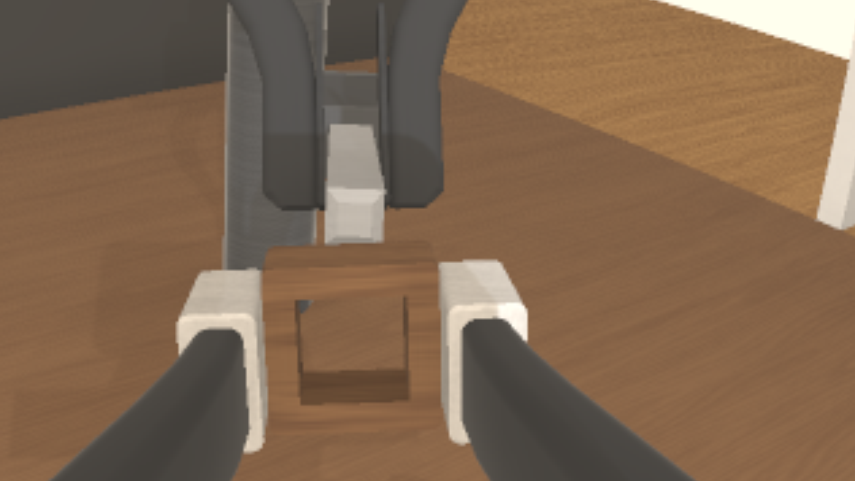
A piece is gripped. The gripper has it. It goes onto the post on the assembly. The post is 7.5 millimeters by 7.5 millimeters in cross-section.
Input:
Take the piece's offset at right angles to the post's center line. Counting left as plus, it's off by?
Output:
1 mm
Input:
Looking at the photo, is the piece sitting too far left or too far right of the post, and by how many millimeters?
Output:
Too far left, 1 mm
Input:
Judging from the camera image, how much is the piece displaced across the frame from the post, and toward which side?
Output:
1 mm toward the left
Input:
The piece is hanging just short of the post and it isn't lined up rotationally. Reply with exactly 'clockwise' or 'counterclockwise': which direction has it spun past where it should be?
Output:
counterclockwise
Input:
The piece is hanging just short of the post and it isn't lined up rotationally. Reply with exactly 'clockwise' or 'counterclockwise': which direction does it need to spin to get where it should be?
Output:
clockwise
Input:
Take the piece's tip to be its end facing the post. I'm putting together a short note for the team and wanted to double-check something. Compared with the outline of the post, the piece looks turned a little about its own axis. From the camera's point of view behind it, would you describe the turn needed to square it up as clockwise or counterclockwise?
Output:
Clockwise
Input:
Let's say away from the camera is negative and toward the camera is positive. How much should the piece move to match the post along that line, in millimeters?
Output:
+13 mm
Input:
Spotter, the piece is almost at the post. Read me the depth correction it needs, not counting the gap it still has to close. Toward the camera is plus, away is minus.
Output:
+13 mm
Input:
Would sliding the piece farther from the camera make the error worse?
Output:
Yes
